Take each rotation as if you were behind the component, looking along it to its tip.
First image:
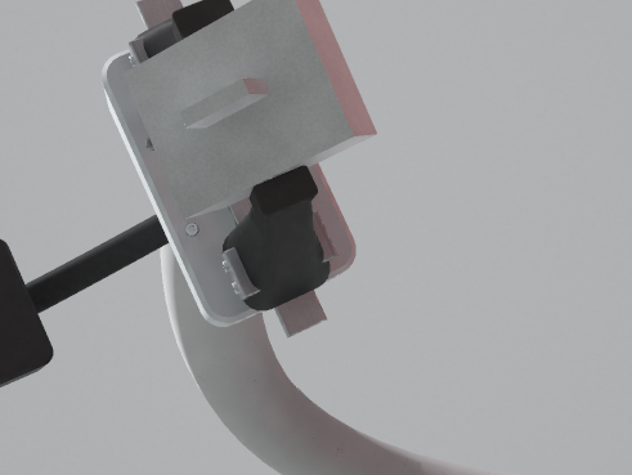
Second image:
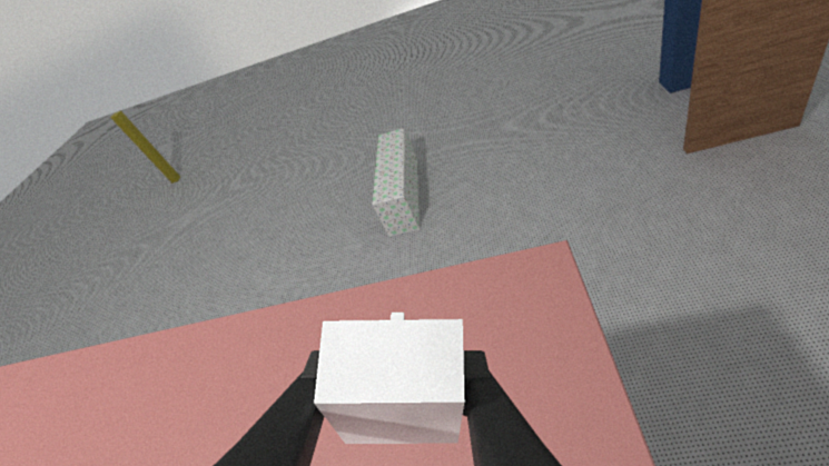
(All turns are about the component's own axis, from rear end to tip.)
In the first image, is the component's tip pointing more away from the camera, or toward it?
Toward
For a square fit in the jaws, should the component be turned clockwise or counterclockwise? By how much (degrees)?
2 degrees clockwise
